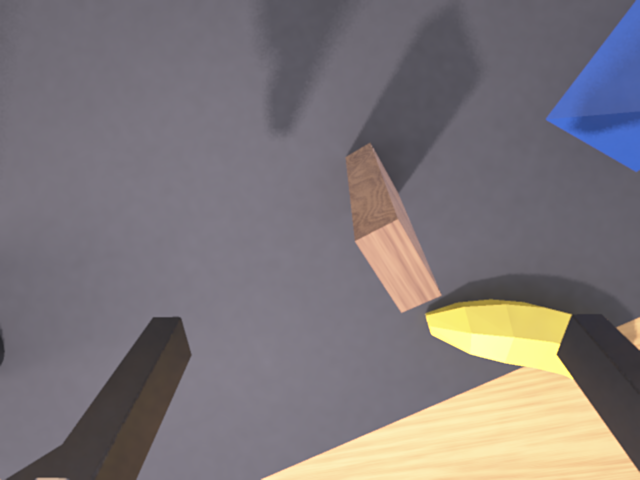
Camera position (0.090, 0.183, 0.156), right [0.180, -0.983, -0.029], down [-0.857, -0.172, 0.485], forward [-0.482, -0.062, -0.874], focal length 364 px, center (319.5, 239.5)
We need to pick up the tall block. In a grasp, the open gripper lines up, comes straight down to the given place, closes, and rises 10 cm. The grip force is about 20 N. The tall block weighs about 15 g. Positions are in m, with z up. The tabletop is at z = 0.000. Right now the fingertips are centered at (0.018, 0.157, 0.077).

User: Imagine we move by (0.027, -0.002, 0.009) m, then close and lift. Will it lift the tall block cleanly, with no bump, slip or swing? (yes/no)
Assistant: no

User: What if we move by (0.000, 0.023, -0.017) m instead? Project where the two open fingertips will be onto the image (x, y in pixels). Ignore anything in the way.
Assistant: (134, 289) and (465, 286)

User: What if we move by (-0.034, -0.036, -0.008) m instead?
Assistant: (292, 405) and (598, 406)

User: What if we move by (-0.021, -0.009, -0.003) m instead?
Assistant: (216, 379) and (550, 379)

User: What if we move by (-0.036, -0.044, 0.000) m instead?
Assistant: (312, 430) and (632, 432)

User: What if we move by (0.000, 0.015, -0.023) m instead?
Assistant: (166, 283) and (483, 280)

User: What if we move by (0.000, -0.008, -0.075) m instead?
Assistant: (257, 227) and (490, 223)

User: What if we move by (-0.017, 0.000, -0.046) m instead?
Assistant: (223, 289) and (482, 287)
